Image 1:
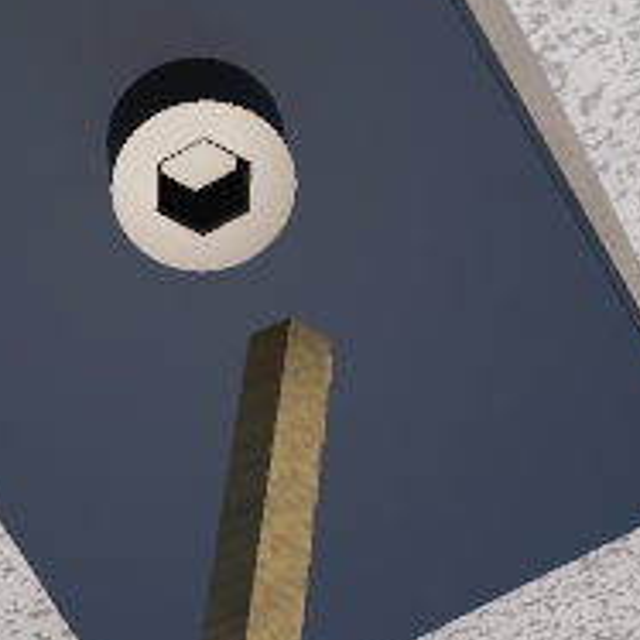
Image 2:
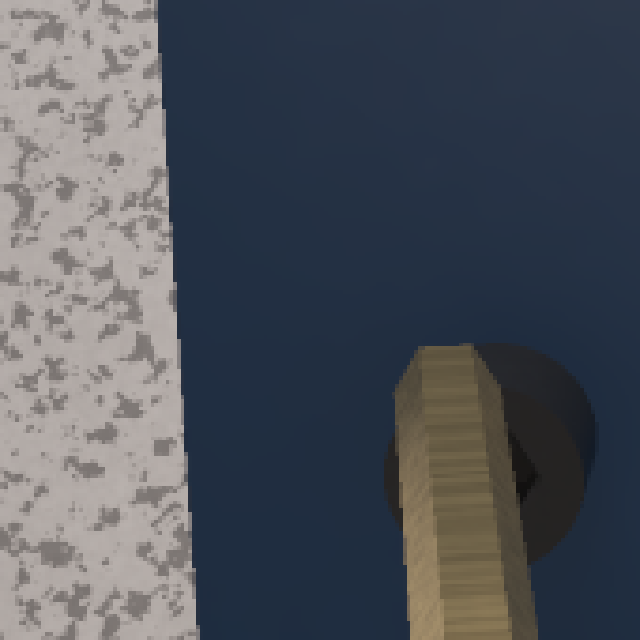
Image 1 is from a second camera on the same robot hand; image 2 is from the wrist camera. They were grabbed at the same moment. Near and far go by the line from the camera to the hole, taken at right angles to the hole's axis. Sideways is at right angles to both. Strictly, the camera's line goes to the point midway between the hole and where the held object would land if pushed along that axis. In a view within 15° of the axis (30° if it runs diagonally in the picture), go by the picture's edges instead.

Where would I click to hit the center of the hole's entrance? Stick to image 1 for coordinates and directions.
[203, 187]

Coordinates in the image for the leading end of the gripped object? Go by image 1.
[290, 355]

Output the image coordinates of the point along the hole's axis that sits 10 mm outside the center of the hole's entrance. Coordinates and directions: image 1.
[217, 260]

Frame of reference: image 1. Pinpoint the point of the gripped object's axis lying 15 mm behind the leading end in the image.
[269, 504]

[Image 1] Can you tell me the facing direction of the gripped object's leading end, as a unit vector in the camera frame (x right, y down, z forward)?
[0.16, -0.44, 0.89]

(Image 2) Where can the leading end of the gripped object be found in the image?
[446, 387]

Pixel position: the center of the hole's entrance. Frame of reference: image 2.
[483, 479]

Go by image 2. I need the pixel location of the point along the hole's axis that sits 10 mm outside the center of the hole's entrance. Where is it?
[456, 550]

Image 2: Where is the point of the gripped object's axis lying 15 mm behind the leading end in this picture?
[459, 500]

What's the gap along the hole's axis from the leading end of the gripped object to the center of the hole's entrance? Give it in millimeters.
8.1 mm

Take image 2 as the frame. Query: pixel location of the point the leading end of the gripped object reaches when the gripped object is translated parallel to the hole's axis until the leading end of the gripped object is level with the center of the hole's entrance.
[469, 335]

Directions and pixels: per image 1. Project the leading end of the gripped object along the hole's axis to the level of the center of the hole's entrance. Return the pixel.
[276, 292]

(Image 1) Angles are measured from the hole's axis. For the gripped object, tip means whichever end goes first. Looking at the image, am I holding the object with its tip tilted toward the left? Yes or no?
No

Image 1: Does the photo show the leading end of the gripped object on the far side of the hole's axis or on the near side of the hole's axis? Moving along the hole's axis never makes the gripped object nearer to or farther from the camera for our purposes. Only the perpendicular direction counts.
Far side

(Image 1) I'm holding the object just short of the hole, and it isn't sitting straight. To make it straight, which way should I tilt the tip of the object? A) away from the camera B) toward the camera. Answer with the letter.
A

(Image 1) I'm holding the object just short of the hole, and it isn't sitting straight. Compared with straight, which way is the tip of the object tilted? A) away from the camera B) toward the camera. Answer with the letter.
B
